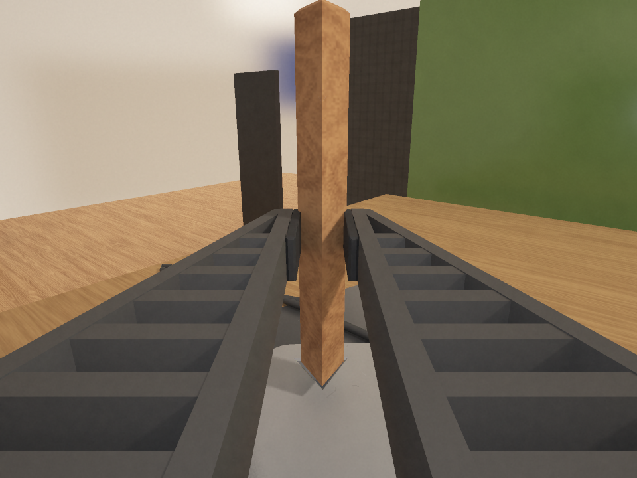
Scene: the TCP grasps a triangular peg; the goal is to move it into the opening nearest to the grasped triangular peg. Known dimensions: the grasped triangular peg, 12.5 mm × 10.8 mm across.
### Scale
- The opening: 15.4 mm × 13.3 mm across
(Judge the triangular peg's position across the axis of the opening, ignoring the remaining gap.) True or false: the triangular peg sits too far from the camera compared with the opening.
False
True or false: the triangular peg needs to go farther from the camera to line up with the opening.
True
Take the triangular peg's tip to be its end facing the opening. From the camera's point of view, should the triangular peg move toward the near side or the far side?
Toward the far side.
